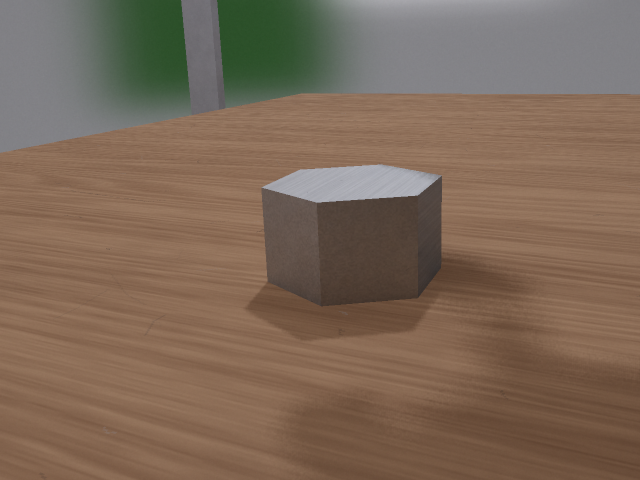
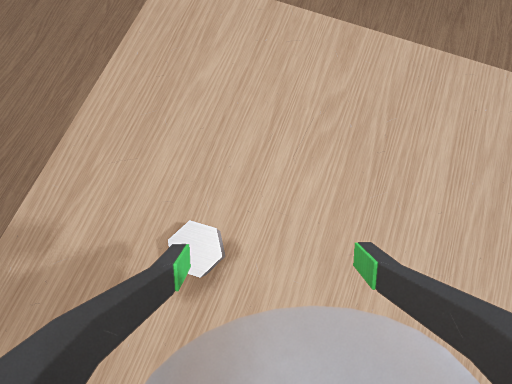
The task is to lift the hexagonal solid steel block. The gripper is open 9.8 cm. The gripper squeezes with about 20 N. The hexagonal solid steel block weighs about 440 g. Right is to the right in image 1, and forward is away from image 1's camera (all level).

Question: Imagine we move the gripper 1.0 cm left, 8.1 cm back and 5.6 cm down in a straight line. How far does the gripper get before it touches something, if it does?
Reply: All the way
